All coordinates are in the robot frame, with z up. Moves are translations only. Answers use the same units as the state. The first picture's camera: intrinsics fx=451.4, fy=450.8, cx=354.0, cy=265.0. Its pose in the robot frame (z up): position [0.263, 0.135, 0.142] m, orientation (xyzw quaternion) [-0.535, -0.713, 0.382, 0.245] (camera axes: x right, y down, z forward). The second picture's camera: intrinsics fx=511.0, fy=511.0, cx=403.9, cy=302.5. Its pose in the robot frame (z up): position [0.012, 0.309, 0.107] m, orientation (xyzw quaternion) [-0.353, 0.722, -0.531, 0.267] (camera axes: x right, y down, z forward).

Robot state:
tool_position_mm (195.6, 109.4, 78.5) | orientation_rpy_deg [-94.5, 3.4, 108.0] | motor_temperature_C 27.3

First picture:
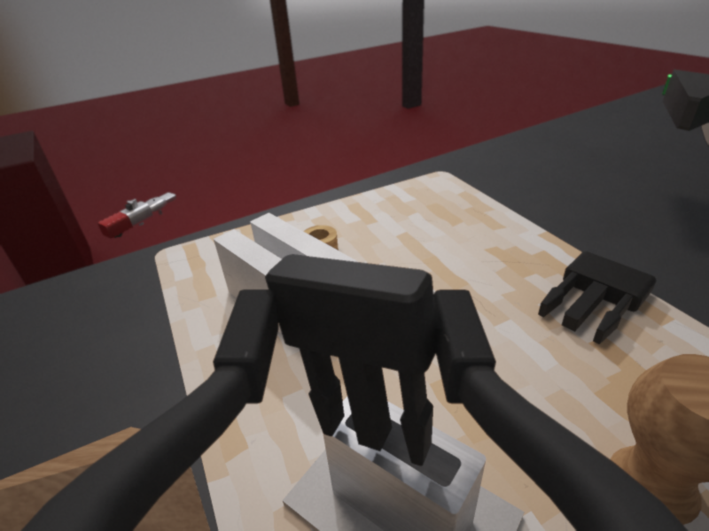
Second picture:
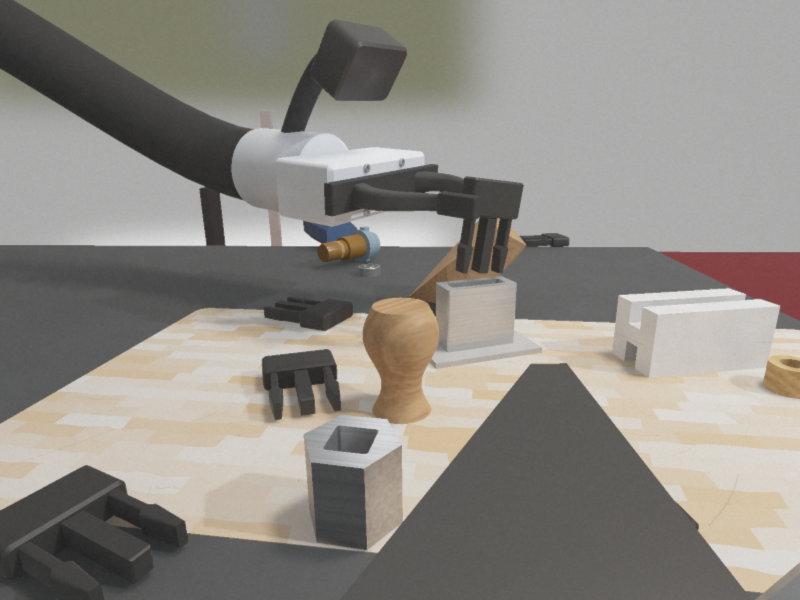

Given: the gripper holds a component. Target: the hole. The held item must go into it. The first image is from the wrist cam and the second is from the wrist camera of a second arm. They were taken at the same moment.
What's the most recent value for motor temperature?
27.3 C
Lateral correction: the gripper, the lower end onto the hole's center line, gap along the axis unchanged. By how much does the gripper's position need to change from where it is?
(-3.3, 5.5, 0.0)
